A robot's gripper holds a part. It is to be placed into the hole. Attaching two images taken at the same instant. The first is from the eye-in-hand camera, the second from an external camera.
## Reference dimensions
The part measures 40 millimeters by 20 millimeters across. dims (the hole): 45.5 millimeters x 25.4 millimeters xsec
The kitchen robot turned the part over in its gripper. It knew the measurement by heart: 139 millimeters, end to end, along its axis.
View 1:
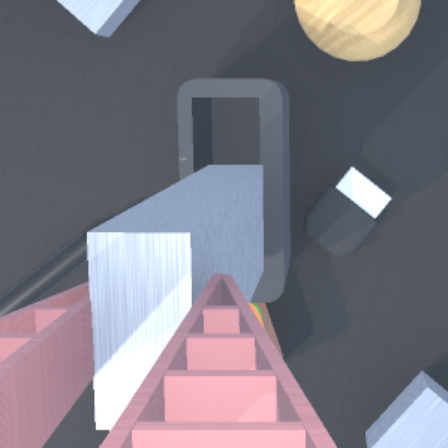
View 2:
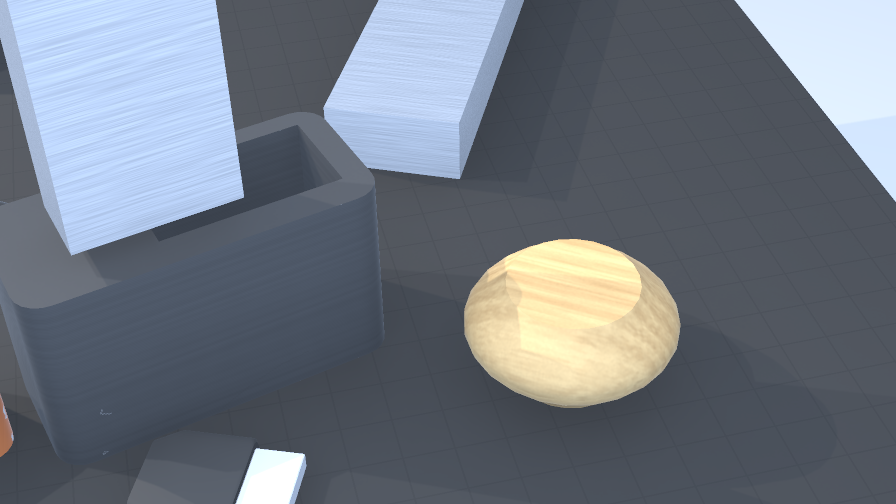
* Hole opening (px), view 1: (226, 157)
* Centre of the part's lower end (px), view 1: (236, 217)
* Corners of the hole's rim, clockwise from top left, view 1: (191, 97), (259, 97), (261, 216), (194, 217)
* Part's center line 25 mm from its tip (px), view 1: (227, 229)
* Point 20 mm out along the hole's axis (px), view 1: (219, 162)
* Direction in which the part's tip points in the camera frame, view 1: [0.03, -0.15, 0.99]
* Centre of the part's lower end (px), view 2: (144, 201)
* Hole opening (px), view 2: (231, 180)
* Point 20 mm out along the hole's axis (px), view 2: (221, 109)
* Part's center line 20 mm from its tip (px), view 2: (129, 128)
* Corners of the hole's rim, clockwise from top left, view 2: (120, 181), (297, 124), (342, 178), (158, 241)
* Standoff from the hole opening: 5 mm
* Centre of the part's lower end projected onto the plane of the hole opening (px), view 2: (147, 219)
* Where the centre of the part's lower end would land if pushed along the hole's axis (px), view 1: (238, 215)
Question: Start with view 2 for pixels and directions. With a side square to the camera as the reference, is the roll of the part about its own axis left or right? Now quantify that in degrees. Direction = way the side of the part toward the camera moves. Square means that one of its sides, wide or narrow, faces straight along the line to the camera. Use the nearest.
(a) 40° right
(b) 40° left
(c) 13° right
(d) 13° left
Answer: c
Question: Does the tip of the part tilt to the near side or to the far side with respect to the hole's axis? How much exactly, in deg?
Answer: Near side, 1°
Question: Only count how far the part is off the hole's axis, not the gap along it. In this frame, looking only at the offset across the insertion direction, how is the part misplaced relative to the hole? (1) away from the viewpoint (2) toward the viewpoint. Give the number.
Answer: 2
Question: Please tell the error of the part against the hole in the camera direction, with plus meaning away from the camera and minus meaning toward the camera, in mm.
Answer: -10 mm
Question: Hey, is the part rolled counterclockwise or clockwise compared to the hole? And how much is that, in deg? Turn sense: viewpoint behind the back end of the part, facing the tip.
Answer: 0°
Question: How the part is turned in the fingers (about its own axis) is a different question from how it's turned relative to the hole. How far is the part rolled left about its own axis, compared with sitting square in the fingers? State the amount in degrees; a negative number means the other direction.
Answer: 0
